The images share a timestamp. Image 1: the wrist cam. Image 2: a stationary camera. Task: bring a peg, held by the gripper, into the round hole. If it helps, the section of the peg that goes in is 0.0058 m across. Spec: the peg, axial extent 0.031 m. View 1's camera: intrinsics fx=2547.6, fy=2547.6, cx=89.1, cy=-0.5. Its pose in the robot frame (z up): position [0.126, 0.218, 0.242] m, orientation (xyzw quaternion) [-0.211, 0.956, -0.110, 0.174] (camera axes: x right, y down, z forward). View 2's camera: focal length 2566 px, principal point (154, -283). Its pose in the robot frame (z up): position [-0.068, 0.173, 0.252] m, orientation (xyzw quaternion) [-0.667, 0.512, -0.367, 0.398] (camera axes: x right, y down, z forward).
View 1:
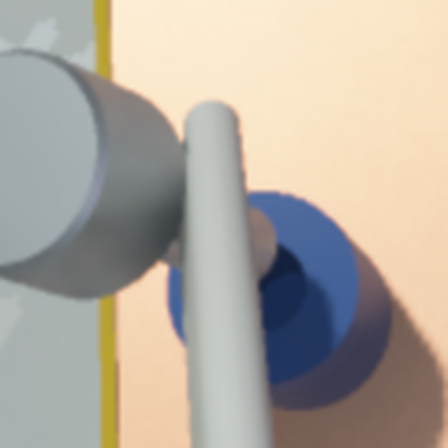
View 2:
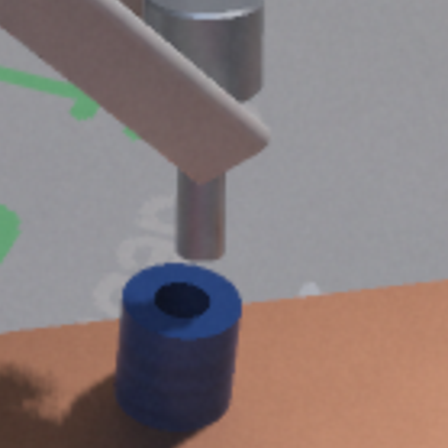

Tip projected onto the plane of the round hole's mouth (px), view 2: (195, 298)
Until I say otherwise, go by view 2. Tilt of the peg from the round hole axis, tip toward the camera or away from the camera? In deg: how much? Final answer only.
Toward, 12 degrees
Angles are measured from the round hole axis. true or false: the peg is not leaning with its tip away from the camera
true
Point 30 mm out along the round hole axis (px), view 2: (204, 82)
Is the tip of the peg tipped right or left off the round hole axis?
Right
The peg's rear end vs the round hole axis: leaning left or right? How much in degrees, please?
Left, 5 degrees
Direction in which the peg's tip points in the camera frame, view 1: [0.50, 0.25, 0.83]
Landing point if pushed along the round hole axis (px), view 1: (260, 264)
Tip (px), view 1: (239, 246)
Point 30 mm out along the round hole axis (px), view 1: (150, 198)
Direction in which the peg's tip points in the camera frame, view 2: [-0.01, 0.98, 0.20]
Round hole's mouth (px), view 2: (182, 300)
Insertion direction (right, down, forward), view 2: [-0.08, 0.91, 0.41]
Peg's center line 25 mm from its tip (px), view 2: (203, 46)
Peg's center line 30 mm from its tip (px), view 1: (13, 162)
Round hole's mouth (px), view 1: (261, 286)
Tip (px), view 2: (200, 251)
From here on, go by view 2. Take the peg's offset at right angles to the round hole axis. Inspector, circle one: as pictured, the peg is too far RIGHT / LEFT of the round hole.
Right
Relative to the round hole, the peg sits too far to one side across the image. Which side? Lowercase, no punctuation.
right
